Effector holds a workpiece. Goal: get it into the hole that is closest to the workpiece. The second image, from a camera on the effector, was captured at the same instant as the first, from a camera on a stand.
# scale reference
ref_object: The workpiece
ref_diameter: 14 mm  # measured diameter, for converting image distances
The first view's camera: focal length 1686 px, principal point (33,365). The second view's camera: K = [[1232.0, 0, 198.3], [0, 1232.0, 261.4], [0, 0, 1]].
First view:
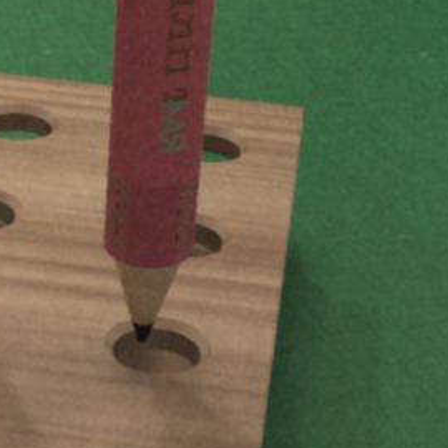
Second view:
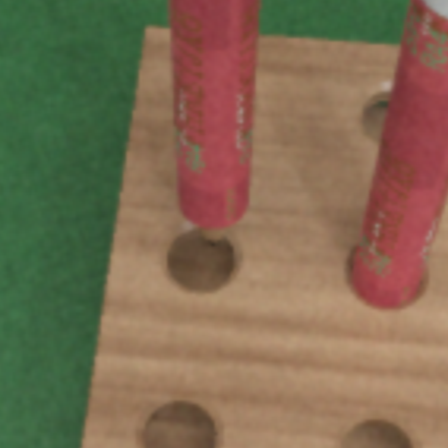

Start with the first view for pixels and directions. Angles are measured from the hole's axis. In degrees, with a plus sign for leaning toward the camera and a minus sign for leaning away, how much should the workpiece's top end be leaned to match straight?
-2°
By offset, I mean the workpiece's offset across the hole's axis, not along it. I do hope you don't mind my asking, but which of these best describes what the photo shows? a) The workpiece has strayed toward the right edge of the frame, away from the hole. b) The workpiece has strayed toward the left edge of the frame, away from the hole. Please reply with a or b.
b
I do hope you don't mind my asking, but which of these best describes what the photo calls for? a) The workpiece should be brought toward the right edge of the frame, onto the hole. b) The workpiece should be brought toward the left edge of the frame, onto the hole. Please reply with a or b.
a
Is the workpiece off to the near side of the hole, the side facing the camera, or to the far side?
near
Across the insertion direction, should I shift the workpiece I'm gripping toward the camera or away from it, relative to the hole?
I should shift it away from the camera.
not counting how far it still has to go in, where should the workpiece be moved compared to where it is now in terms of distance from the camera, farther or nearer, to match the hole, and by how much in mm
farther, 2 mm
